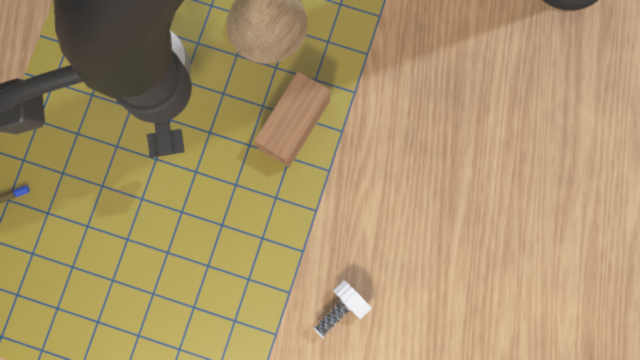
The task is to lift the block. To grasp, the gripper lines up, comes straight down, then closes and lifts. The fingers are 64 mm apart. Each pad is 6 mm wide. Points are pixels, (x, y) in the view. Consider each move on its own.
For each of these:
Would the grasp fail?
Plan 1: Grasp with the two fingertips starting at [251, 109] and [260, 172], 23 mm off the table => Yes
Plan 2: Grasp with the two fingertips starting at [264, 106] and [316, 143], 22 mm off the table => No
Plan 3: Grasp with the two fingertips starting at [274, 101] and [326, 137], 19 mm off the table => No
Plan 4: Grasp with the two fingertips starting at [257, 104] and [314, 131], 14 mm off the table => No
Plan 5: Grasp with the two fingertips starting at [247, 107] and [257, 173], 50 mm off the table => Yes
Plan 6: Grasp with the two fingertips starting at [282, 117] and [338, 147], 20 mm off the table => Yes
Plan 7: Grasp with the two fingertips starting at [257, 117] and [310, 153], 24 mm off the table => No
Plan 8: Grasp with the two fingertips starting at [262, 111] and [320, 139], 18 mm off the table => No
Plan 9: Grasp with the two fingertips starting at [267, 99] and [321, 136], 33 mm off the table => No
